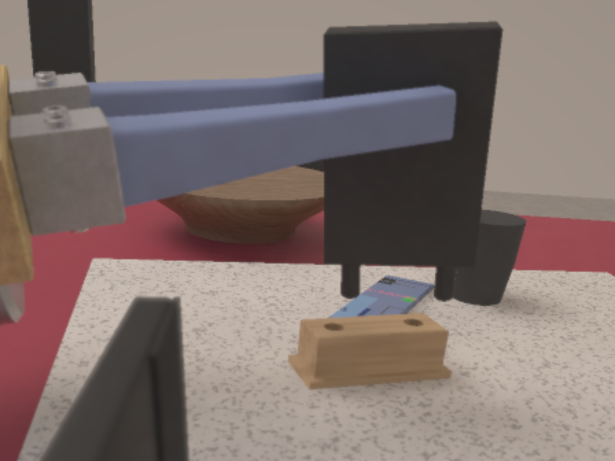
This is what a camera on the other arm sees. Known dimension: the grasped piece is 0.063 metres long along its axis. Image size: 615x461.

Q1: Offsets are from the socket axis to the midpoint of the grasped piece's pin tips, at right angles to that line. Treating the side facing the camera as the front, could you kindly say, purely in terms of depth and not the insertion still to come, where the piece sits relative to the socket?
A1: In front of it
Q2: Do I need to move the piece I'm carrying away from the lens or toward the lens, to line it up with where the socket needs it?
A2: I need to move it away from the lens.
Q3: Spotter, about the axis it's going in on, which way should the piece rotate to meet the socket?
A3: Counterclockwise
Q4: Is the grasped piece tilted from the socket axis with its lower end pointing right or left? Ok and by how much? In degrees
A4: 5° right
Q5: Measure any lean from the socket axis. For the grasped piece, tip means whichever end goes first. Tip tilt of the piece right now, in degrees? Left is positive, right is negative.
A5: -5°
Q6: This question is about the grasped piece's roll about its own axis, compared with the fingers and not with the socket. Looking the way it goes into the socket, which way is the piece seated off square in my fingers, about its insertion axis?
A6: Clockwise
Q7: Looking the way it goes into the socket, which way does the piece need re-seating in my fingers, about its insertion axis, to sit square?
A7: Counterclockwise
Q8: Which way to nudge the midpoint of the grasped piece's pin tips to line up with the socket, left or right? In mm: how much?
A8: 4.7 mm left
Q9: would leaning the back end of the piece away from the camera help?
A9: yes
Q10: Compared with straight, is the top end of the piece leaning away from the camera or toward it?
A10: Toward
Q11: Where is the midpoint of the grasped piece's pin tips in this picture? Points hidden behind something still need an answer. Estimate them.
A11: (396, 297)
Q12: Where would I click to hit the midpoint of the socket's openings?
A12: (374, 324)
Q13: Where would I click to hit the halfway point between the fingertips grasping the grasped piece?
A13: (415, 100)
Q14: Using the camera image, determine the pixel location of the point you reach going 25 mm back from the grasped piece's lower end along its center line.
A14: (401, 202)
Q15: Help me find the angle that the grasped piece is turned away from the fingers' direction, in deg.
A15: 90
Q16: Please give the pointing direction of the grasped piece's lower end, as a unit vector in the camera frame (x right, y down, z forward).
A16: [0.05, 0.83, 0.56]
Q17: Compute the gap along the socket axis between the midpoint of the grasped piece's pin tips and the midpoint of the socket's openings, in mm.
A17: 10.4
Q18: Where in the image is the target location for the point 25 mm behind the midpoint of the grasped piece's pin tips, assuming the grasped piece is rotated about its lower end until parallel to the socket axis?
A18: (410, 199)
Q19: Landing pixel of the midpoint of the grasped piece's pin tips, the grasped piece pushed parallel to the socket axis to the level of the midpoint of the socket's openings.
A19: (390, 334)
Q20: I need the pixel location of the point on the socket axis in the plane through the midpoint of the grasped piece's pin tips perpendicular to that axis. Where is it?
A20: (379, 288)
